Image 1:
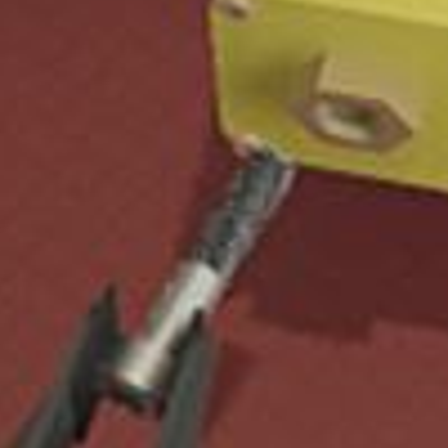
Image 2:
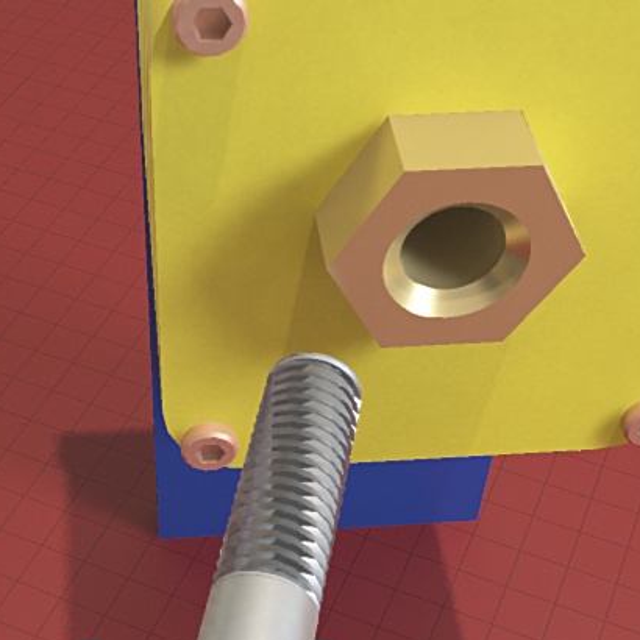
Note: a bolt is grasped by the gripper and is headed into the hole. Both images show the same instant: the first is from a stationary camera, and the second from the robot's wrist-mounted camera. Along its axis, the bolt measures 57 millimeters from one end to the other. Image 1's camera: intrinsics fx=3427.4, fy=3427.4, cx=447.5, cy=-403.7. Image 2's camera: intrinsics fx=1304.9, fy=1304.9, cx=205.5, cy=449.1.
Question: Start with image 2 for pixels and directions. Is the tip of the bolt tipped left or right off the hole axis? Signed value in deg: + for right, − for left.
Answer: 16

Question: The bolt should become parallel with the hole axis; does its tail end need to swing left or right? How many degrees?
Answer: right, 16°

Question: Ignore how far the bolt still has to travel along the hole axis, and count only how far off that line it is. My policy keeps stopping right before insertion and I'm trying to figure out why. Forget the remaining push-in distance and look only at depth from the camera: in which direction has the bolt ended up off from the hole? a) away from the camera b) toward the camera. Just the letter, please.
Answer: a

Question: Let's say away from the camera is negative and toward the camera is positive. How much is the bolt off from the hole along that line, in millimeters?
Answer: -6 mm

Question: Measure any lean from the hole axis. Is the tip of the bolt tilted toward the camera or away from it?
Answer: away

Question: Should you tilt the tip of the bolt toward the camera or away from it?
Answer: toward

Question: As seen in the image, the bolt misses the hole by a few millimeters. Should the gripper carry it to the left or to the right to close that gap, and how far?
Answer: To the right, 17 mm

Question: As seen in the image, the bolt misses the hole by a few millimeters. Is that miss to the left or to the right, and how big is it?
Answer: To the left, 17 mm
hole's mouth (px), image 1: [351, 122]
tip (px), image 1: [274, 160]
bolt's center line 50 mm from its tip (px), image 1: [143, 371]
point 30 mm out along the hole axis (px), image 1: [318, 261]
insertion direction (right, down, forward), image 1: [0.19, -0.79, 0.58]
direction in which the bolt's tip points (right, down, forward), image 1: [0.47, -0.71, 0.53]
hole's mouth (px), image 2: [456, 262]
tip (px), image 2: [314, 386]
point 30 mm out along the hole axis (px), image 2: [528, 494]
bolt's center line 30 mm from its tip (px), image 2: [259, 626]
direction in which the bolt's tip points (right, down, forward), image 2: [0.21, -0.72, 0.66]
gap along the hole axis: 6 mm
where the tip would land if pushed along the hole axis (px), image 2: [307, 345]
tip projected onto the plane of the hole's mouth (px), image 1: [281, 133]

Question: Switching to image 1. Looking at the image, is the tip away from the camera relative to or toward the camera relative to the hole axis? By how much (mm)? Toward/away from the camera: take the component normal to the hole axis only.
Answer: away, 12 mm

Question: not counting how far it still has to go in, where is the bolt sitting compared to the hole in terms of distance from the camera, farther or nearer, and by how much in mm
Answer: farther, 12 mm
